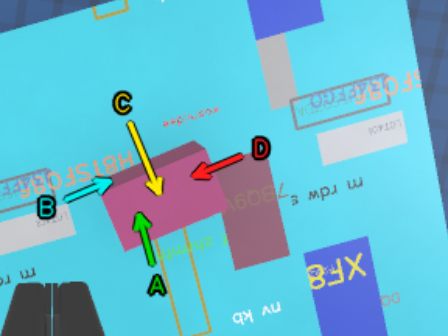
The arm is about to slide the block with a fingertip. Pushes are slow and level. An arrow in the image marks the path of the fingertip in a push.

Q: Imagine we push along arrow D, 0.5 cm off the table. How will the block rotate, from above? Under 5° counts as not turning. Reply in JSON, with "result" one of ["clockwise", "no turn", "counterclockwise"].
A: {"result": "no turn"}
